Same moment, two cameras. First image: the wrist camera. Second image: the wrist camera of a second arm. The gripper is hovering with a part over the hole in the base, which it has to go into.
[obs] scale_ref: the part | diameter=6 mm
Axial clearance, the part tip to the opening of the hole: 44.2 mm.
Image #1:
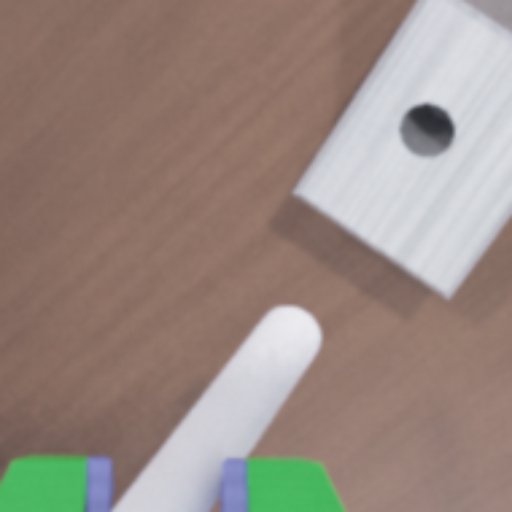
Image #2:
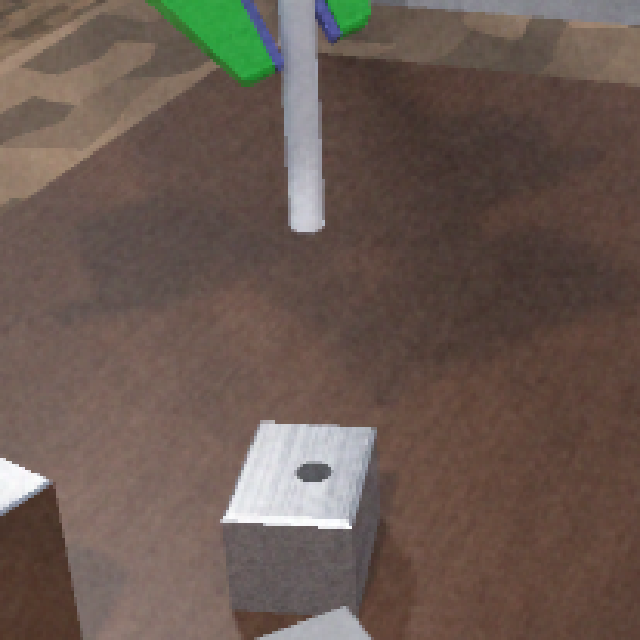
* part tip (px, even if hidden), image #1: (292, 332)
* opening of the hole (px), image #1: (427, 130)
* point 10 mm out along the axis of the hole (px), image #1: (412, 150)
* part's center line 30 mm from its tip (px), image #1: (186, 478)
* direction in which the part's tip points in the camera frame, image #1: [0.34, -0.36, 0.87]
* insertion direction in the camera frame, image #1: [0.31, -0.32, 0.90]
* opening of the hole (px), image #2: (313, 472)
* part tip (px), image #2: (307, 228)
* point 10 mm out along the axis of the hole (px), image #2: (310, 427)
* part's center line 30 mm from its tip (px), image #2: (299, 60)
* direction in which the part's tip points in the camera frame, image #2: [0.01, 0.88, 0.48]
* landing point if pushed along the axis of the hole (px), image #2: (320, 437)
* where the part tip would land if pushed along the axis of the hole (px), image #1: (380, 208)

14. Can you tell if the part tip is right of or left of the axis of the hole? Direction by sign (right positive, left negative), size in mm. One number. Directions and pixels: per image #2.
+1.8

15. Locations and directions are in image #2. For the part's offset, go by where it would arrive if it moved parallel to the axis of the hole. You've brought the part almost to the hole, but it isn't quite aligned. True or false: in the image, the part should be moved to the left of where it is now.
True

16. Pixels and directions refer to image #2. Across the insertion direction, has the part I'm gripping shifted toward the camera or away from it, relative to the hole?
It has shifted away from the camera.

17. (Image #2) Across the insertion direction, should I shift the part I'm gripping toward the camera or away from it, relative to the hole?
I should shift it toward the camera.

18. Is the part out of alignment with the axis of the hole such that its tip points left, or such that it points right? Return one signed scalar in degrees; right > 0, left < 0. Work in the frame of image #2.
-1

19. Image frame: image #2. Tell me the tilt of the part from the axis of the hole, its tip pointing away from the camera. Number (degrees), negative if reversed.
-3

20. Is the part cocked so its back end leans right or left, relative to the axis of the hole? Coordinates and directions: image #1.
left

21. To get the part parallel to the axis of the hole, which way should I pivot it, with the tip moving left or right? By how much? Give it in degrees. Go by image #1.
left, 2°
